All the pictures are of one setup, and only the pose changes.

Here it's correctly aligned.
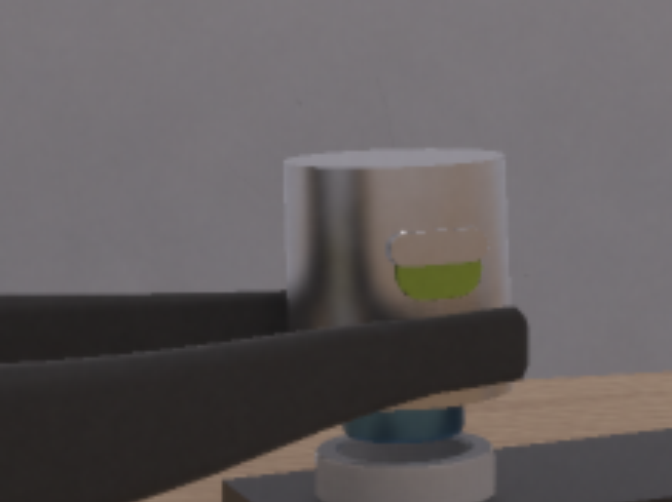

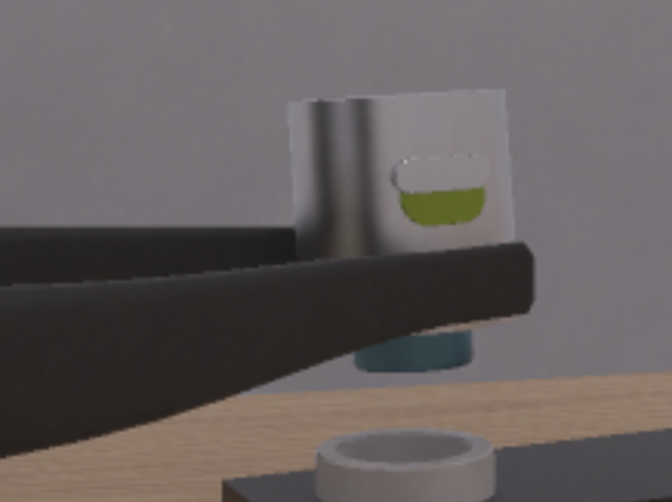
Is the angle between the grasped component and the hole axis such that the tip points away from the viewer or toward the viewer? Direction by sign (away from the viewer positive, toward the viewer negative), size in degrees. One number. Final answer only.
-2
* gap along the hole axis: 12 mm

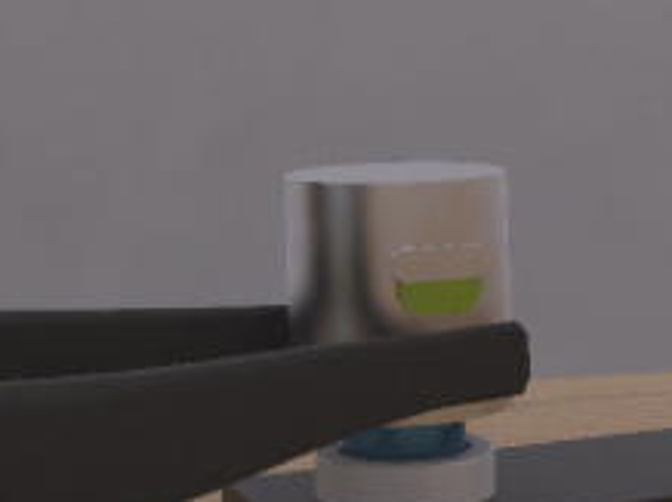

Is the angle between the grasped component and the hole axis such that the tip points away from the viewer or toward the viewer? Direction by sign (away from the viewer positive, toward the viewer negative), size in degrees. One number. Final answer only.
0
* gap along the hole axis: 0 mm

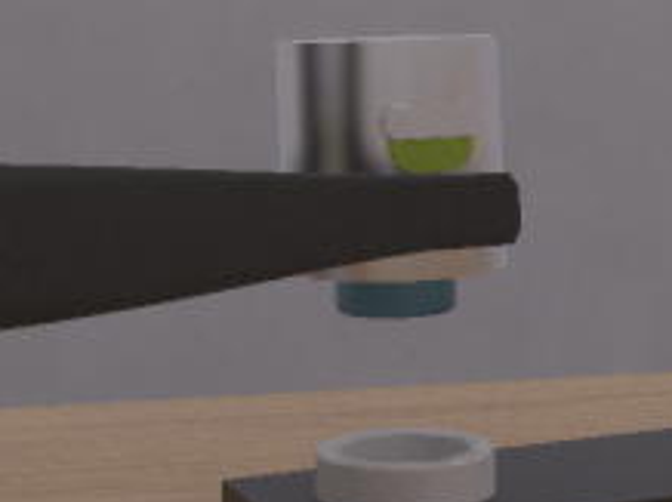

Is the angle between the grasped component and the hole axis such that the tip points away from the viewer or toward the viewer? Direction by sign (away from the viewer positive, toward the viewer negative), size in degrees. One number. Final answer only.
0
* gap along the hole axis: 22 mm

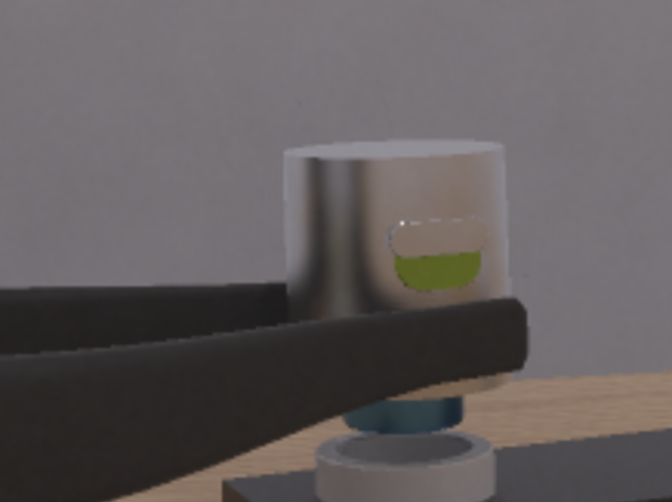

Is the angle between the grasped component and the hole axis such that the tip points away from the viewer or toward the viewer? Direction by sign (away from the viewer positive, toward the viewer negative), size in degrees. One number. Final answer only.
0
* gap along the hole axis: 4 mm

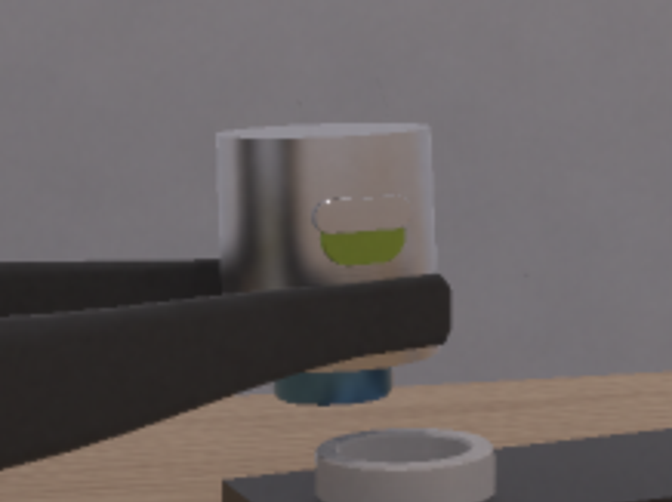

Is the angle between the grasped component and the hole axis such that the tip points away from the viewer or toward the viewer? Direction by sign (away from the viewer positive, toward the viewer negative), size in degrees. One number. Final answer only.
0
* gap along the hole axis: 7 mm

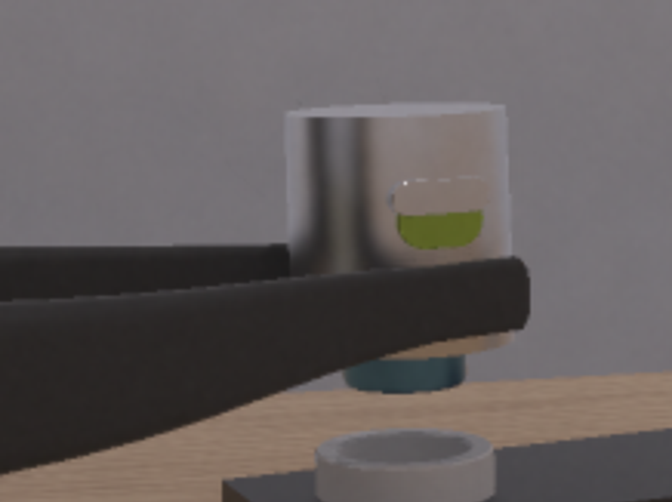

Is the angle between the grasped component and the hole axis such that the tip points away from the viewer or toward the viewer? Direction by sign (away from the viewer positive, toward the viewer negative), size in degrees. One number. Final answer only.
0
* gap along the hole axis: 10 mm

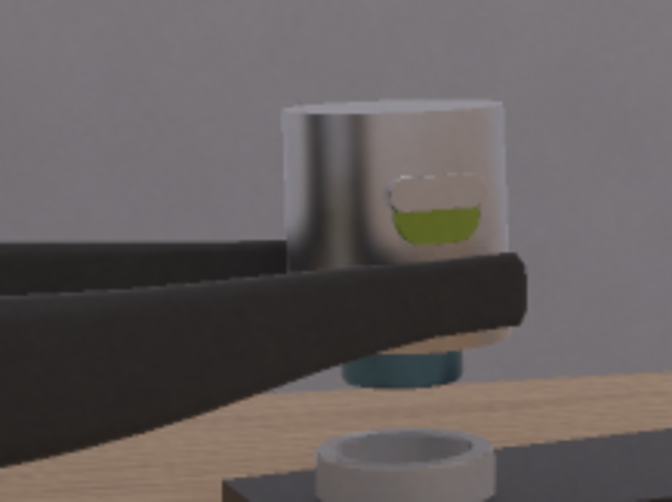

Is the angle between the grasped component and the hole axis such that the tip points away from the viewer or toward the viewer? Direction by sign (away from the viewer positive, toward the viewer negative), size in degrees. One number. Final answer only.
0
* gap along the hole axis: 11 mm
